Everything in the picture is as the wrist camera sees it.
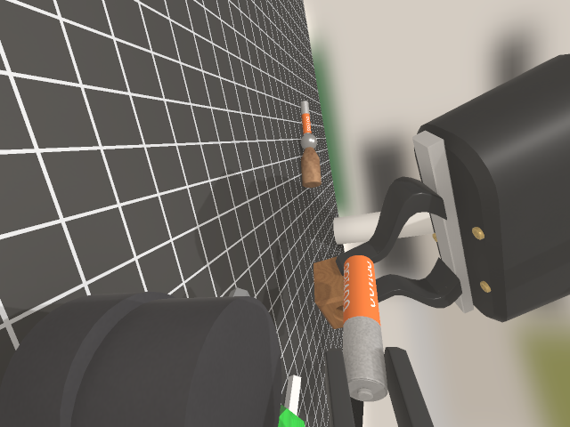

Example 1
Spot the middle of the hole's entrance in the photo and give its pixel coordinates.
[348, 313]
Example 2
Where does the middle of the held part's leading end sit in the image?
[358, 265]
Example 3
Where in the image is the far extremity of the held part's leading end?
[360, 275]
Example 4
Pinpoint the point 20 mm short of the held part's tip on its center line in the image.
[360, 310]
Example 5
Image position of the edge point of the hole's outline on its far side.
[349, 321]
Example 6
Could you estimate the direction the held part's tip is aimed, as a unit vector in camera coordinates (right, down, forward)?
[0.18, -0.53, 0.83]
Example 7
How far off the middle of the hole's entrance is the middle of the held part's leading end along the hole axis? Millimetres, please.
3.4 mm
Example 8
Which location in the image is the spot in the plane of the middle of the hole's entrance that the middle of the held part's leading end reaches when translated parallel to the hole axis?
[357, 258]
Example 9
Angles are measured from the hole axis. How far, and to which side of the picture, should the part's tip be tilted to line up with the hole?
6.0° to the left
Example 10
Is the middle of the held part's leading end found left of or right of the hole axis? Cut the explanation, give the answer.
Right
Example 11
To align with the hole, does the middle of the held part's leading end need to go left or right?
Left
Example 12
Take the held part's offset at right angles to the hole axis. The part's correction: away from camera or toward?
Away from the camera.
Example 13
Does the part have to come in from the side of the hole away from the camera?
No
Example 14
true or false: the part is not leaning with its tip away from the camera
false
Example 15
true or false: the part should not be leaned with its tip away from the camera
true
